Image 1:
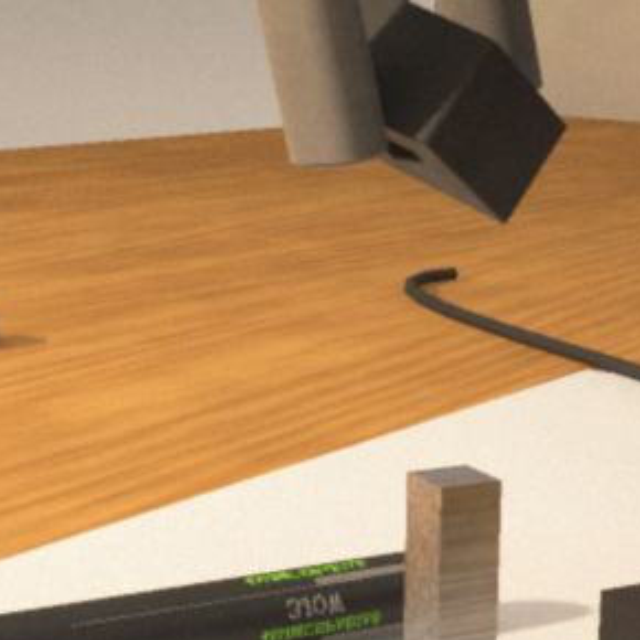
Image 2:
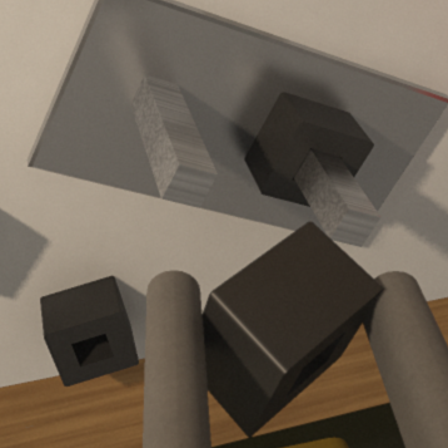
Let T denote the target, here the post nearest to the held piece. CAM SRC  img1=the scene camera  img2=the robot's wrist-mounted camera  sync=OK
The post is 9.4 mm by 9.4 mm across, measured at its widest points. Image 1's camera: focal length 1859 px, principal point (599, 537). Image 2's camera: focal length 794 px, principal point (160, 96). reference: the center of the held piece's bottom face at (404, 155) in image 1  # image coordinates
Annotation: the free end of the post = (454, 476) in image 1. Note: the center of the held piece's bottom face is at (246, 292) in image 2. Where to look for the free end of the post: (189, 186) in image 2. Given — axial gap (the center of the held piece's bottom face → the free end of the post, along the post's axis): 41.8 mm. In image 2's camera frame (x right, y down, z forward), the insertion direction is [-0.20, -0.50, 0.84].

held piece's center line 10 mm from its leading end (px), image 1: (444, 91)
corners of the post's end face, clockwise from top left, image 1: (406, 471), (466, 464), (502, 480), (441, 488)
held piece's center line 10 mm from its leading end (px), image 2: (290, 337)
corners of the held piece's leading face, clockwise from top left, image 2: (208, 292), (312, 217), (277, 293), (183, 365)
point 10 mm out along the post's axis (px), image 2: (200, 215)
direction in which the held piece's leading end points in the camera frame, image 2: [-0.64, -0.60, 0.47]
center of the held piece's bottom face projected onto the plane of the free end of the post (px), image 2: (189, 152)
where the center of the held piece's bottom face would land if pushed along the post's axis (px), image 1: (399, 465)

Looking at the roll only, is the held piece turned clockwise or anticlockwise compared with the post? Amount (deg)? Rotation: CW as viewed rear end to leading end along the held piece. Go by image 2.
anticlockwise, 23 degrees

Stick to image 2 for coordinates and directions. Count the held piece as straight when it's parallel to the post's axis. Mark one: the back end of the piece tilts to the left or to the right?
right

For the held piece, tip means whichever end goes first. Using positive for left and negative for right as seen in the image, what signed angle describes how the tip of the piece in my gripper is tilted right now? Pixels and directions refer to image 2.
22°

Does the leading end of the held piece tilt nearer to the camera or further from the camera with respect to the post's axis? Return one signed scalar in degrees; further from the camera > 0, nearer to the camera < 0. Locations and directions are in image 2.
-27

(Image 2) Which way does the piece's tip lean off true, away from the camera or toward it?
Toward

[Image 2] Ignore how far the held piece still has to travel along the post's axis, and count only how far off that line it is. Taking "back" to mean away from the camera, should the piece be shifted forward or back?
back

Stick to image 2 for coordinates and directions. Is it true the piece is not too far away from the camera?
Yes

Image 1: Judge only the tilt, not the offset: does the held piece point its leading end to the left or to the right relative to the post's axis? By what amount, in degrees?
left, 31 degrees
